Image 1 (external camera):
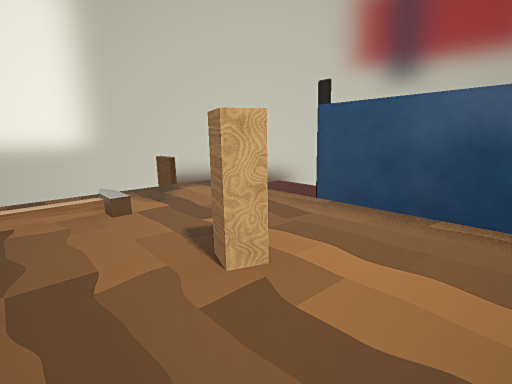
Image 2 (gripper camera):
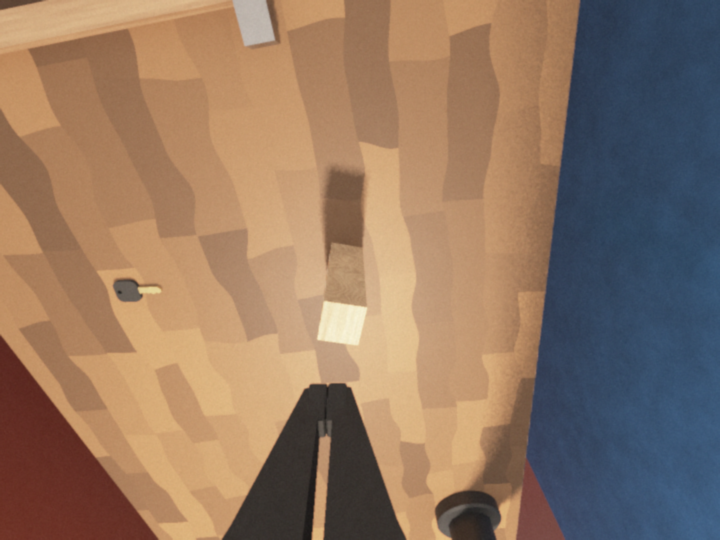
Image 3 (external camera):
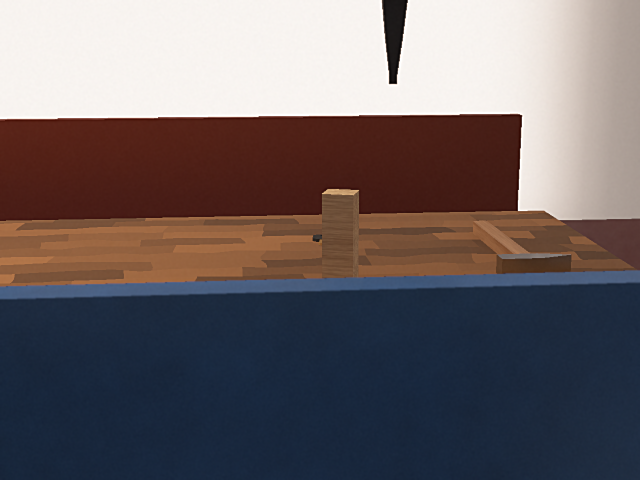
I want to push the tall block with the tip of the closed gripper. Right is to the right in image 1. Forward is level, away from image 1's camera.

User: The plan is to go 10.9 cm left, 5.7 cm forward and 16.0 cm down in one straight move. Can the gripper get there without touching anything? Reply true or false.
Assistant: true
